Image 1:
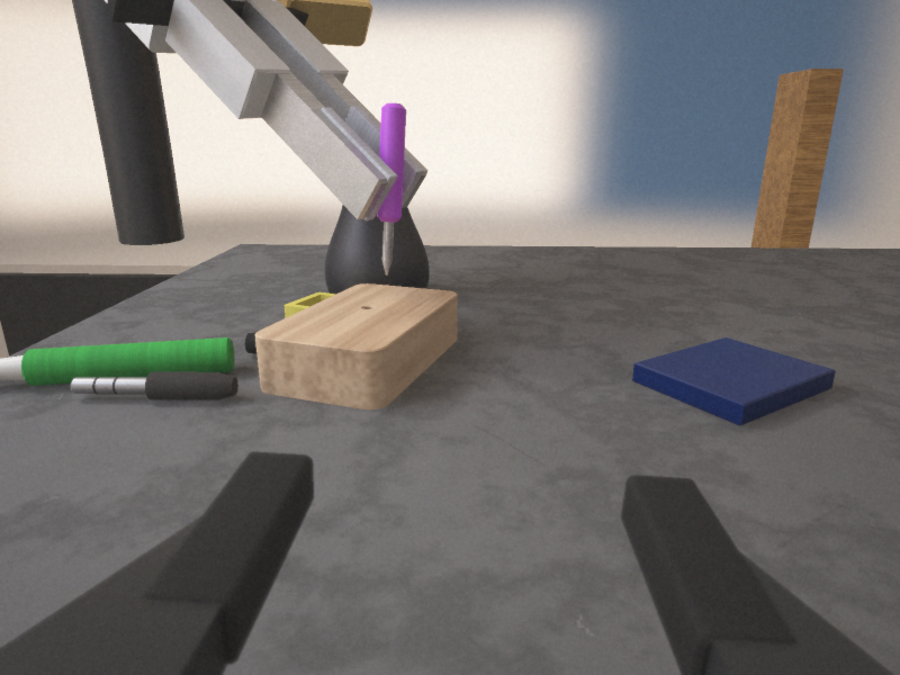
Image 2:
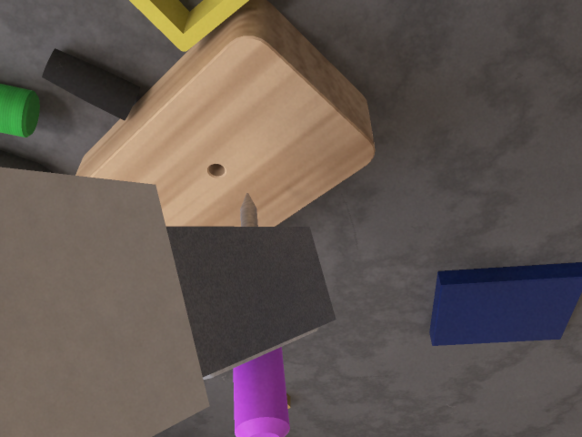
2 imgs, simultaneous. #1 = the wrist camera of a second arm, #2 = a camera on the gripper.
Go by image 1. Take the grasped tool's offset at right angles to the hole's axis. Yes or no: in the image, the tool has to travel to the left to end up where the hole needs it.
Yes
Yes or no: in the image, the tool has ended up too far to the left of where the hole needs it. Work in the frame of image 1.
No
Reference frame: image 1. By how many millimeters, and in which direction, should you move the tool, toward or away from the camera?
6 mm toward the camera
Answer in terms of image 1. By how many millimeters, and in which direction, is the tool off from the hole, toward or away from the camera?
6 mm away from the camera
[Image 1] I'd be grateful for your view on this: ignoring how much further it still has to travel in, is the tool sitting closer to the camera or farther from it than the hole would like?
farther
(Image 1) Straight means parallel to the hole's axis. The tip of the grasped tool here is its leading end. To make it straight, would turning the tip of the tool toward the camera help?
No
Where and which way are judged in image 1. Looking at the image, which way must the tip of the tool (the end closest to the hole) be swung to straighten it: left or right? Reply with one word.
right
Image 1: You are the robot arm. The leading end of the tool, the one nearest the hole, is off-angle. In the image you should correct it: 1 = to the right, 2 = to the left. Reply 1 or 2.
1
